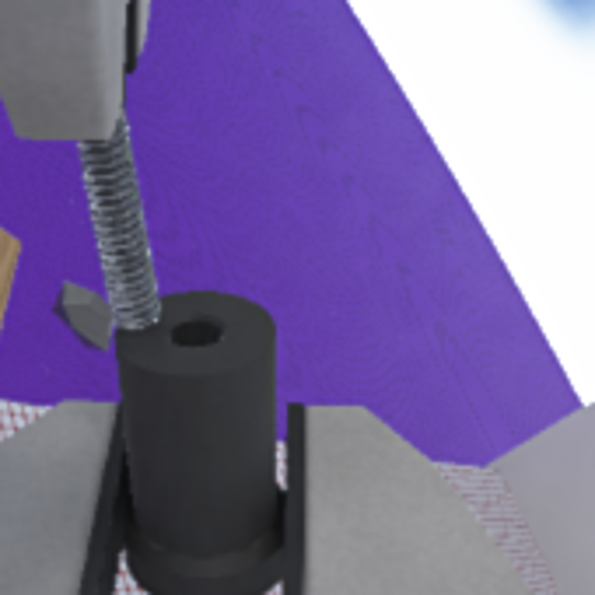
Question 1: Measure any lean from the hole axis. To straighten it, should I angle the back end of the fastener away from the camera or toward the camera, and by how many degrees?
Away from the camera, 3 degrees
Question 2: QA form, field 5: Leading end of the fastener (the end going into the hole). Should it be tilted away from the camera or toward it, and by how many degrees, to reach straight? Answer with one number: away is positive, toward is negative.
-3°
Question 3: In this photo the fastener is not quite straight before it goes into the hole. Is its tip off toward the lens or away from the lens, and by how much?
Away from the lens, 3°
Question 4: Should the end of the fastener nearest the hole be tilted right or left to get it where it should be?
left
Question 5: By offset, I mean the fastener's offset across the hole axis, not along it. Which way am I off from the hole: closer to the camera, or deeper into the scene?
Deeper into the scene.
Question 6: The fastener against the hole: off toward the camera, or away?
away
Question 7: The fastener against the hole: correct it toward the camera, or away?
toward the camera
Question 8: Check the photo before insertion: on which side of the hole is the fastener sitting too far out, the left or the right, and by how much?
The left, 4.5 mm
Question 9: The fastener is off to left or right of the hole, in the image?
Left
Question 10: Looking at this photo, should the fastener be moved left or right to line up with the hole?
It should be moved right.
